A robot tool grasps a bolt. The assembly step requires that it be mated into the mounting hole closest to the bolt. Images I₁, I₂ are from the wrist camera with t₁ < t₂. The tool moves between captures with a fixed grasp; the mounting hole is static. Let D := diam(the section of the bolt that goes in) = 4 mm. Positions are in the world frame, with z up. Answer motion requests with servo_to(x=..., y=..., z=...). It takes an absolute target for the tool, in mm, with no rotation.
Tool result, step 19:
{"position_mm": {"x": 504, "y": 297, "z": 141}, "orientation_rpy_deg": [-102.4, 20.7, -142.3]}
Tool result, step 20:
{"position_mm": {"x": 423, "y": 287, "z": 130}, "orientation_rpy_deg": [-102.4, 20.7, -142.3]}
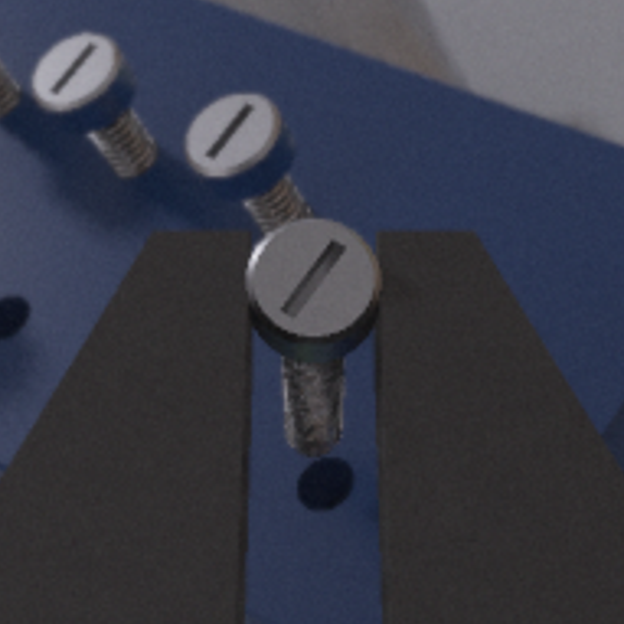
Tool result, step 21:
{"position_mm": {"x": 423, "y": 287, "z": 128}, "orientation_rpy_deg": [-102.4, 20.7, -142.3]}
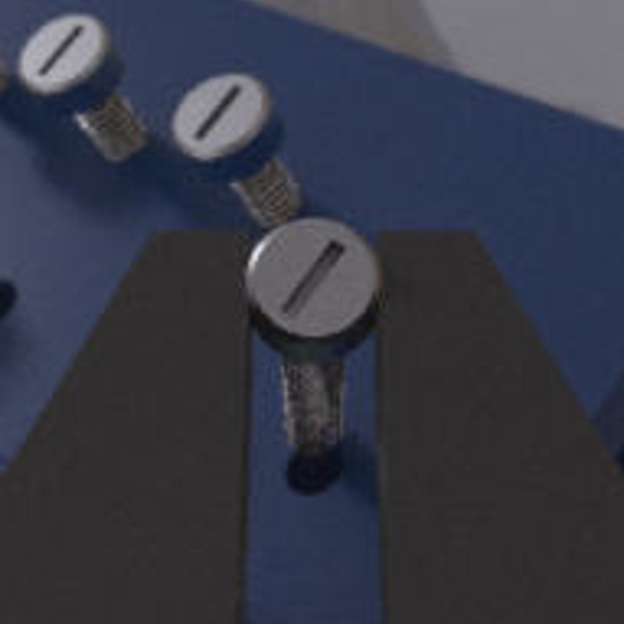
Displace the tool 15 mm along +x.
servo_to(x=438, y=287, z=128)
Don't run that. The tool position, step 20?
{"x": 423, "y": 287, "z": 130}
